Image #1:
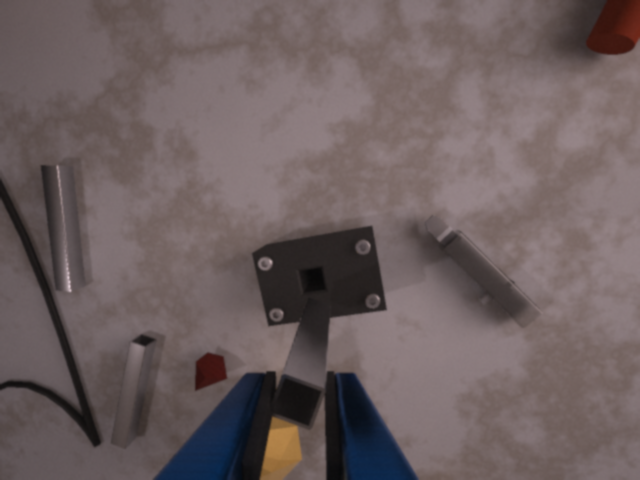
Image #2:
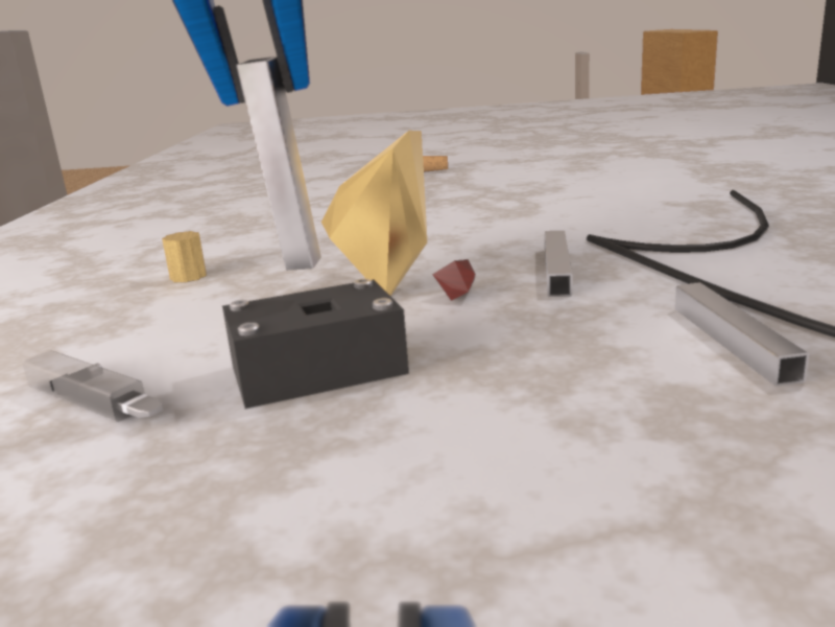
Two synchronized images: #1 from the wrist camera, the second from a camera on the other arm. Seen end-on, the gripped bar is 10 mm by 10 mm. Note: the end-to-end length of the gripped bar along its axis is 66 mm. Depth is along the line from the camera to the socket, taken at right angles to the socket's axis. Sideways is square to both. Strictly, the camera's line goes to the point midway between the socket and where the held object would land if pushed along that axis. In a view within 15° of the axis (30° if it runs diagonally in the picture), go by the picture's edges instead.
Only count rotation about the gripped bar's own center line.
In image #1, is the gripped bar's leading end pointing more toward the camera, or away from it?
away

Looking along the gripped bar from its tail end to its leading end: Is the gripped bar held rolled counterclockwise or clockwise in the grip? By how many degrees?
19 degrees clockwise

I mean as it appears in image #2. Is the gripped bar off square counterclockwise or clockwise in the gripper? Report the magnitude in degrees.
19 degrees clockwise

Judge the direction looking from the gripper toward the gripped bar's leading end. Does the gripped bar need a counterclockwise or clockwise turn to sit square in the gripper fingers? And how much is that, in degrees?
19 degrees counterclockwise

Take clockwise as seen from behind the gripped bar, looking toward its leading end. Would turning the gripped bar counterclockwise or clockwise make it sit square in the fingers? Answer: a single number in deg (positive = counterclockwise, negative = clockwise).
19
